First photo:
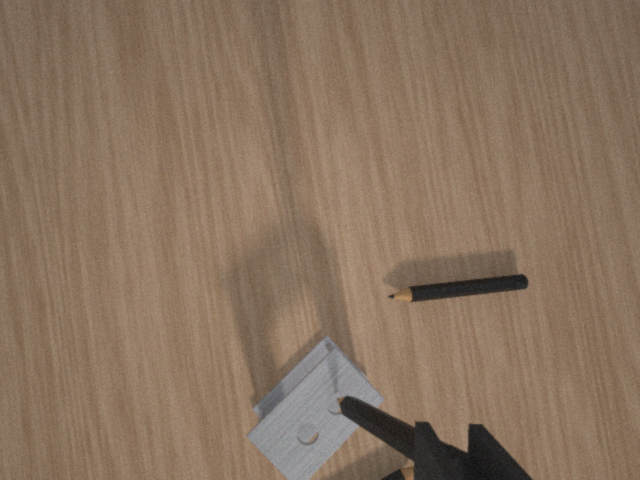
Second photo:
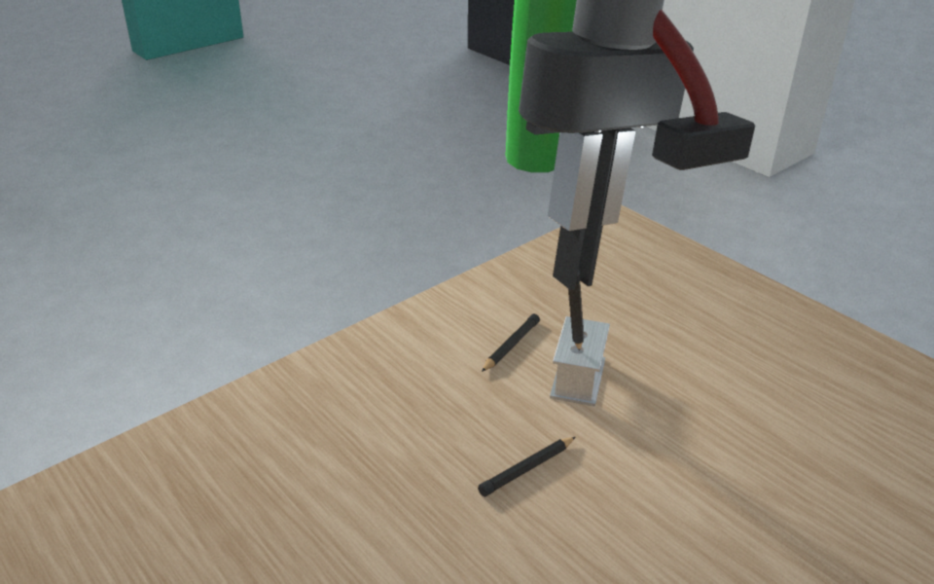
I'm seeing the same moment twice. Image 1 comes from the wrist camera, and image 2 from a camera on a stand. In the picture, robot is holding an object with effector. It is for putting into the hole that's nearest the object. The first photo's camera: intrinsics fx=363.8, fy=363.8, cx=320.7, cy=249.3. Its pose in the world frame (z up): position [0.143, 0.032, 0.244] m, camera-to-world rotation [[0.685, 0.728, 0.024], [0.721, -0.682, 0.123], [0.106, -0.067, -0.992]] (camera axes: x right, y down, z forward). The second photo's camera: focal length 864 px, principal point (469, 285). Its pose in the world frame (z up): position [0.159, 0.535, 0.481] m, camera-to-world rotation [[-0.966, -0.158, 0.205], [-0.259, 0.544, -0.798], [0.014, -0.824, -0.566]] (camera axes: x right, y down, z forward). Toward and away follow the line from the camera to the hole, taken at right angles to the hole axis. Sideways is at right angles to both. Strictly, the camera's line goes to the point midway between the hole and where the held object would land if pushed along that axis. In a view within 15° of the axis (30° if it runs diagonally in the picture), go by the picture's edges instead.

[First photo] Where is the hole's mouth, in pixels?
(337, 404)
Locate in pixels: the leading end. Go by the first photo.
(337, 399)
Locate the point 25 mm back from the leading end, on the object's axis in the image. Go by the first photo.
(360, 412)
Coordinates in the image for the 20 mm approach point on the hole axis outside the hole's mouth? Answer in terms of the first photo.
(344, 420)
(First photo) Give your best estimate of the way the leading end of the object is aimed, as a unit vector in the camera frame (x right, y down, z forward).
[-0.34, 0.16, 0.93]
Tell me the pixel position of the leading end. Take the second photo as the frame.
(579, 350)
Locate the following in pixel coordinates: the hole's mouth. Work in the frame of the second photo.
(577, 349)
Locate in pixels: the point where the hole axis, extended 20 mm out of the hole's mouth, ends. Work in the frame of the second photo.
(579, 329)
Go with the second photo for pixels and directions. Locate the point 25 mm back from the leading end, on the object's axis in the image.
(577, 329)
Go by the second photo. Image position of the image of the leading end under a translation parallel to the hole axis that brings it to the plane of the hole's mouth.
(579, 351)
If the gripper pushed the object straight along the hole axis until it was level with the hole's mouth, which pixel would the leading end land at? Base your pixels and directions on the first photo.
(337, 398)
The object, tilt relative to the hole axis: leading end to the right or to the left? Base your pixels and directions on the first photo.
left
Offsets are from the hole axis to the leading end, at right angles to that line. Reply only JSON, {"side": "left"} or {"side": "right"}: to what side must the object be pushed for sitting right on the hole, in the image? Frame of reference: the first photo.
{"side": "left"}
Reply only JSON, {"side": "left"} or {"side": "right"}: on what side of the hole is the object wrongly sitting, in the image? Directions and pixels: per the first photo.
{"side": "right"}
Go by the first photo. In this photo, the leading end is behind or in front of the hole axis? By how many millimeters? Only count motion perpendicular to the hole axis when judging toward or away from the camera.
2.4 mm in front
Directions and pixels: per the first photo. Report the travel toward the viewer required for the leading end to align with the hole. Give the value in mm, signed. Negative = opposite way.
-2.4
